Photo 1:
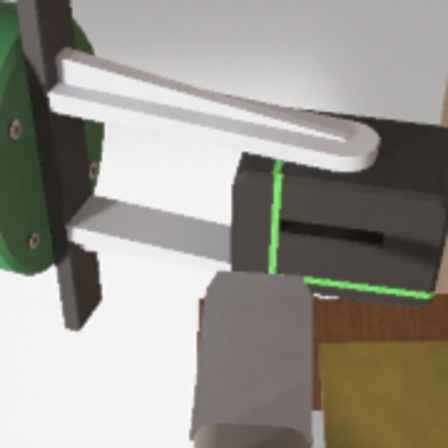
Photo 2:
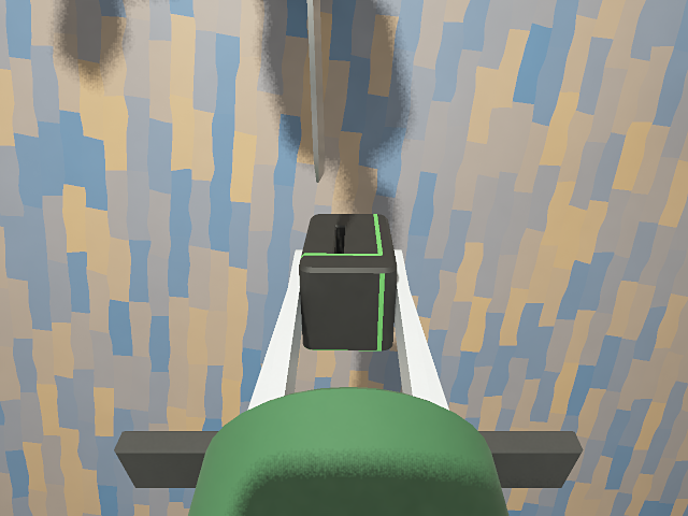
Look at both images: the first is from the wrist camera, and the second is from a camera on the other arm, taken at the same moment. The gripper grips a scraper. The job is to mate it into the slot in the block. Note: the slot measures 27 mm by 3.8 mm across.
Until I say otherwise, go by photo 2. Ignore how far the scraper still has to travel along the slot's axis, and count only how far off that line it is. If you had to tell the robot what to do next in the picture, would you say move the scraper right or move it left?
I'd say move it right.
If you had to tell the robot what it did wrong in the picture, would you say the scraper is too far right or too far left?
I'd say it's too far left.
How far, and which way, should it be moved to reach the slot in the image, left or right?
6.9 mm right
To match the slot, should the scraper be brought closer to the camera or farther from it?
Farther
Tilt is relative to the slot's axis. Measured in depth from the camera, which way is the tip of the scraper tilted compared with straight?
Toward the camera
